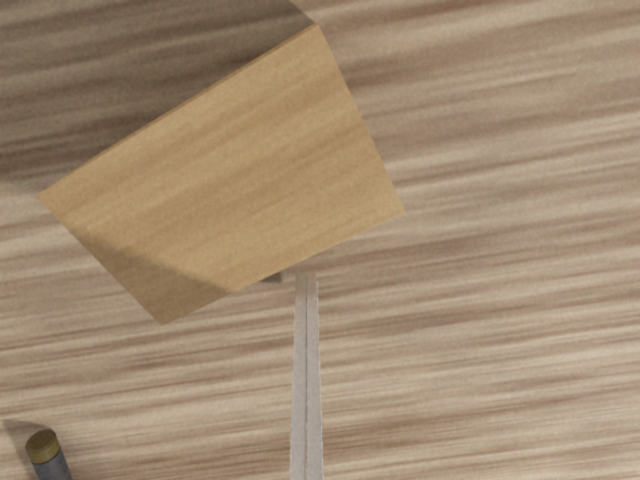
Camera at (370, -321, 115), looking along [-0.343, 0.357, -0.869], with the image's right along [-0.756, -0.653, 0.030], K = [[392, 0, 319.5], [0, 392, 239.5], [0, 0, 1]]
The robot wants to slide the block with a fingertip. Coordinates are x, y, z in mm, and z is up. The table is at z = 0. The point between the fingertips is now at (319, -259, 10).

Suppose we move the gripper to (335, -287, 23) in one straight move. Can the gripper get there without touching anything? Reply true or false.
false
